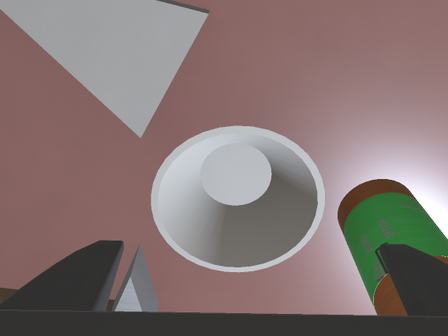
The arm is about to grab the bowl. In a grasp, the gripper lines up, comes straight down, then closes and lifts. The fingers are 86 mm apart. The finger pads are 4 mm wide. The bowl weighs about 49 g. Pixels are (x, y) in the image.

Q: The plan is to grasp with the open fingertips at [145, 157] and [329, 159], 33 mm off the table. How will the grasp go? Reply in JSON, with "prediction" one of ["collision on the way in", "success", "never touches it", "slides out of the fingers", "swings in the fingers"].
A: {"prediction": "slides out of the fingers"}
